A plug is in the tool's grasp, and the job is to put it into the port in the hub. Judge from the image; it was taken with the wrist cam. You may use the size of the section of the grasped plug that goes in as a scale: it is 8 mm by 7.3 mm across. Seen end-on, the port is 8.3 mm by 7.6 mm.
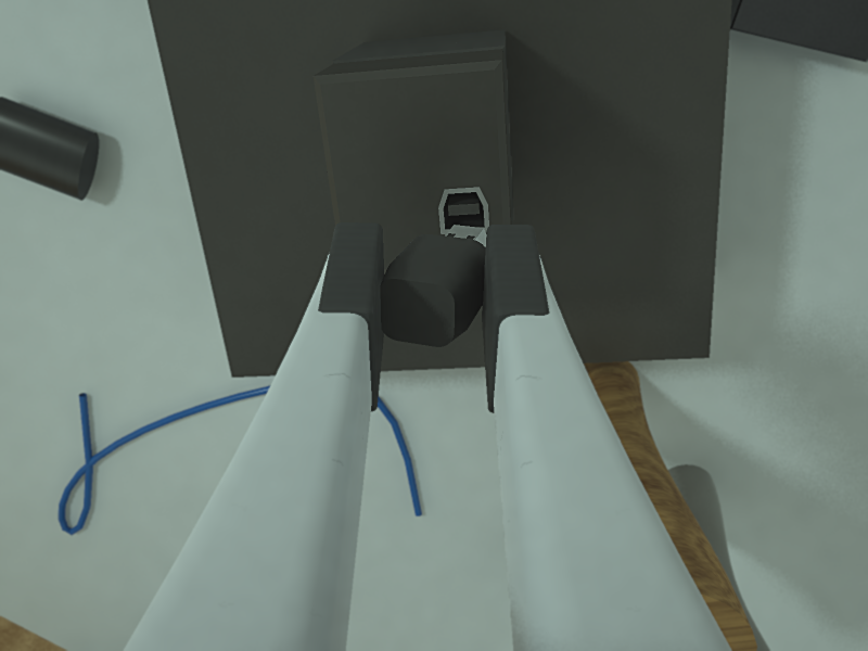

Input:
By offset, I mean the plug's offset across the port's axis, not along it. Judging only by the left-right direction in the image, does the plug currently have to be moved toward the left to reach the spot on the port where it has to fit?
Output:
Yes
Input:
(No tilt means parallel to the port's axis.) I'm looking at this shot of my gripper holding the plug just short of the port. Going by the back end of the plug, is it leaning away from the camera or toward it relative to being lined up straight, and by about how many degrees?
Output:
Away from the camera, 4°
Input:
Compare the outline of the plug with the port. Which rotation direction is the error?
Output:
Clockwise
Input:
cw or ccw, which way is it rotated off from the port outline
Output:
cw
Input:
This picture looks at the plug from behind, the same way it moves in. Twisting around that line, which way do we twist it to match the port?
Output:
Counterclockwise.
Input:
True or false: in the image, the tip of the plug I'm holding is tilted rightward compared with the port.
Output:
True
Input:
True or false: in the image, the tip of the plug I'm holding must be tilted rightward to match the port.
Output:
False
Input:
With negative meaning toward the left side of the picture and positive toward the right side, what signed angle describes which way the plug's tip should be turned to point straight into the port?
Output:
-13°
